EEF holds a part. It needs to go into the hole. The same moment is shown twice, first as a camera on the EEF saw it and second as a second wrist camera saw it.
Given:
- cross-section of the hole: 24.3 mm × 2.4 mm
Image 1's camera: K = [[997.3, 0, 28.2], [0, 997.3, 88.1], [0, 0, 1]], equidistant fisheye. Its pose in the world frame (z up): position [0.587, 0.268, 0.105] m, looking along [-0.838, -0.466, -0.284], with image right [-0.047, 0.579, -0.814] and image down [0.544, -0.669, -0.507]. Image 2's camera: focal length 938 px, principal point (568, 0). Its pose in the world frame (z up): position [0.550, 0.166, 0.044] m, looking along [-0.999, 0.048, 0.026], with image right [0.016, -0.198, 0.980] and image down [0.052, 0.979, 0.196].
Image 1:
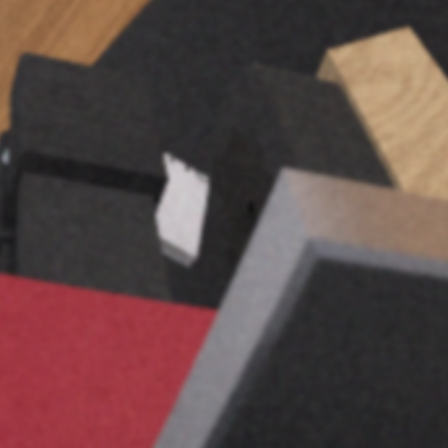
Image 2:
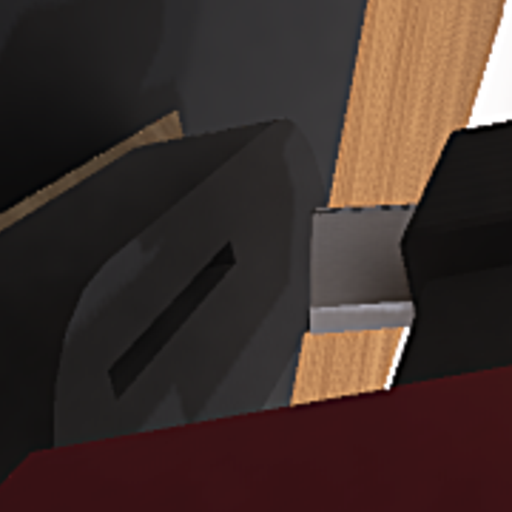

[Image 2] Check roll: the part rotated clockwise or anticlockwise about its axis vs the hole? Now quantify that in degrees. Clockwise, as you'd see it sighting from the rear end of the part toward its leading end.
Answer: 0 deg
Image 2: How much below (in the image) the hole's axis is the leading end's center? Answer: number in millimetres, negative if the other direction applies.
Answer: -2
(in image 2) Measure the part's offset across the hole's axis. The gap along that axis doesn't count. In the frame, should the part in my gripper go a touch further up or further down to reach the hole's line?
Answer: down
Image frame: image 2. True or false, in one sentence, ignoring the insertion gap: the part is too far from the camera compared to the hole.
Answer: True, it is too far from the camera.
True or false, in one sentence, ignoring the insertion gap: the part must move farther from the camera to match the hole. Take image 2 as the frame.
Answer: False, it must not move farther from the camera.
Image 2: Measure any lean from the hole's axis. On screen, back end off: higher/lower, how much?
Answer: Lower, 7°
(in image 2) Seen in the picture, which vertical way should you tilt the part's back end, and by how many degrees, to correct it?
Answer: Up, 7°
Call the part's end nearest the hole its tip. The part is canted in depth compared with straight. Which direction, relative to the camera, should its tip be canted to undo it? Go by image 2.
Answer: Away from the camera
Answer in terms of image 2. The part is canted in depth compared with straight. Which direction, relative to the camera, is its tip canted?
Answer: Toward the camera
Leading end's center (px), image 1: (200, 220)
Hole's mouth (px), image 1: (262, 249)
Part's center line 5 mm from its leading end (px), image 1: (173, 205)
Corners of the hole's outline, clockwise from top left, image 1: (251, 198), (281, 294), (275, 306), (246, 210)
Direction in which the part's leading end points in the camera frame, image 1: [0.87, 0.50, -0.01]
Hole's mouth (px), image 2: (181, 308)
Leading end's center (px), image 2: (310, 263)
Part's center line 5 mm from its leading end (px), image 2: (367, 259)
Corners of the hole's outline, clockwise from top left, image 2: (230, 239), (235, 262), (116, 401), (107, 370)
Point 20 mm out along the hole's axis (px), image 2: (413, 265)
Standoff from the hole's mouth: 10 mm
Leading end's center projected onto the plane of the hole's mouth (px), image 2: (204, 282)
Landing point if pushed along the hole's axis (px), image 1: (256, 230)
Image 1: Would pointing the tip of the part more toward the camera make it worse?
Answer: Yes
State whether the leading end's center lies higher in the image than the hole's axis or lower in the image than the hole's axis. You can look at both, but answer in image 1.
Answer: Higher
